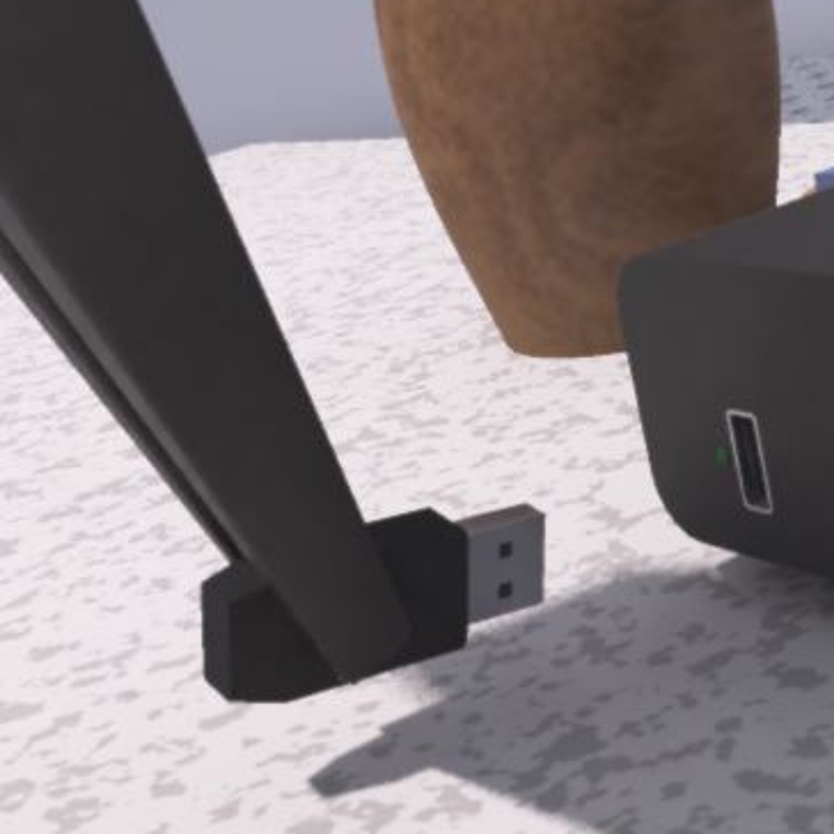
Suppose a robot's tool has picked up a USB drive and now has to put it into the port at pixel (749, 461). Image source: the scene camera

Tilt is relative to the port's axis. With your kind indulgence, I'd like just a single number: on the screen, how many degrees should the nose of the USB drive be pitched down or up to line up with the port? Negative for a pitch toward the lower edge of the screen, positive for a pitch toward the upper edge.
+8°

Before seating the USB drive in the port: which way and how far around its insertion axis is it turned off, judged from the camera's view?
clockwise 10°

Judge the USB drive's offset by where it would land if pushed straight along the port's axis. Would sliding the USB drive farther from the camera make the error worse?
Yes

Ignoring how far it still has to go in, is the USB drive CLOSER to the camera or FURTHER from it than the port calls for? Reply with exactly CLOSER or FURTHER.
FURTHER
